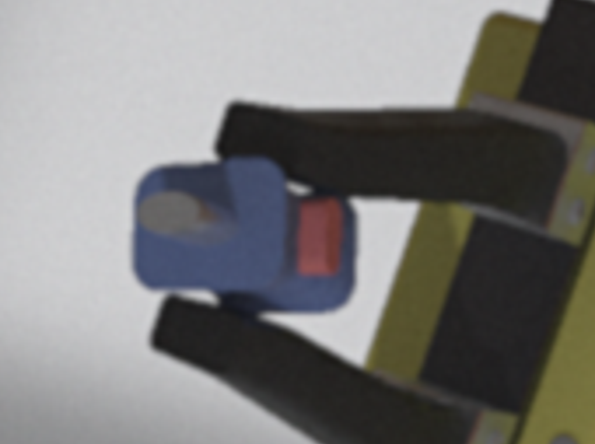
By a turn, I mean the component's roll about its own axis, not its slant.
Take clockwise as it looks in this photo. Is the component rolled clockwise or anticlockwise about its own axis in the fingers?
anticlockwise
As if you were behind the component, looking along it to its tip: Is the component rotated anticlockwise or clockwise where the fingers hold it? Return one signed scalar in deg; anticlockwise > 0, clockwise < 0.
-19
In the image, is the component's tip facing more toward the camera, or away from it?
toward
